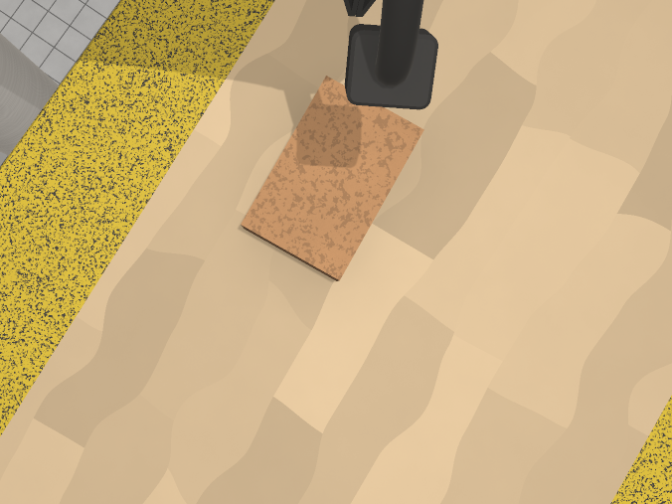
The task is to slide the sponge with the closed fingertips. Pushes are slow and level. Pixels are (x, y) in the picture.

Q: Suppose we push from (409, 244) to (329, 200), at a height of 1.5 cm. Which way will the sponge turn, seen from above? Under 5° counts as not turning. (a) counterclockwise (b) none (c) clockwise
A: c
